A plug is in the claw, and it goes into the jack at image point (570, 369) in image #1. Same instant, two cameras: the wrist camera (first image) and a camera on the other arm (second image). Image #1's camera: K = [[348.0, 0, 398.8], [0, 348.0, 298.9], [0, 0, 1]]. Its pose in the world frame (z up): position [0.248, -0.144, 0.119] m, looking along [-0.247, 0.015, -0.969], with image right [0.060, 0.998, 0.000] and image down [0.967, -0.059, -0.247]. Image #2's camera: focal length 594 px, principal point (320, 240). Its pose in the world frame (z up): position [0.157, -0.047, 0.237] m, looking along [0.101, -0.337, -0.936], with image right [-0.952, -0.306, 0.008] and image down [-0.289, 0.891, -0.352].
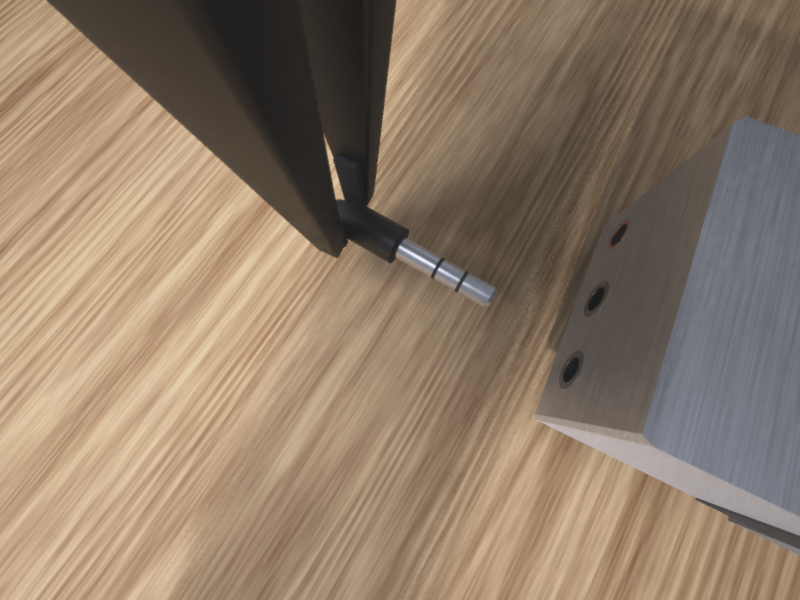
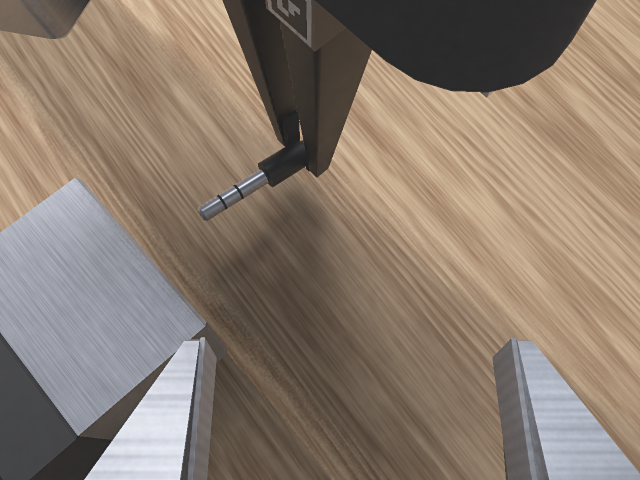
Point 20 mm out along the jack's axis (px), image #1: (498, 335)
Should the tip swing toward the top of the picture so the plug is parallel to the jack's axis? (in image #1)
Yes
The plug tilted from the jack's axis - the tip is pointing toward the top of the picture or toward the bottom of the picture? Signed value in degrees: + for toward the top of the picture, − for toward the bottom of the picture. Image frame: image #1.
-5.3
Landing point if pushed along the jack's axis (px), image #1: (581, 339)
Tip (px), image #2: (200, 215)
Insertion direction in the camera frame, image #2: [-0.73, 0.64, -0.24]
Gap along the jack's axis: 25 mm
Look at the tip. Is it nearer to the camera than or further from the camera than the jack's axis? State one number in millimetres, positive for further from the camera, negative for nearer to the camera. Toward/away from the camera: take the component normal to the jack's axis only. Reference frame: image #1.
3
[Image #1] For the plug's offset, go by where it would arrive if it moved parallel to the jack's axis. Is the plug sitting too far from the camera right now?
Yes
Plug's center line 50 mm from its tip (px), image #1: (341, 214)
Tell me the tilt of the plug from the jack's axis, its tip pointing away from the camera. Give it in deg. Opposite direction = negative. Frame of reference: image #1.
-4.5
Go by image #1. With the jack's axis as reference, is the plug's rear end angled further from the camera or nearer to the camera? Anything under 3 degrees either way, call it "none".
Further
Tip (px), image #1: (492, 299)
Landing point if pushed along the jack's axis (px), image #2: (148, 257)
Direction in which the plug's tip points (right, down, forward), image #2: [-0.80, 0.54, -0.26]
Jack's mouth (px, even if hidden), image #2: (133, 240)
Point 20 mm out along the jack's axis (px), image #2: (175, 207)
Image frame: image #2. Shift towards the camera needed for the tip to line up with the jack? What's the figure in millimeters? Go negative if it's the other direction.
-3
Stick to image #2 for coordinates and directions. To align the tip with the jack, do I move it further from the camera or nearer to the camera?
Further
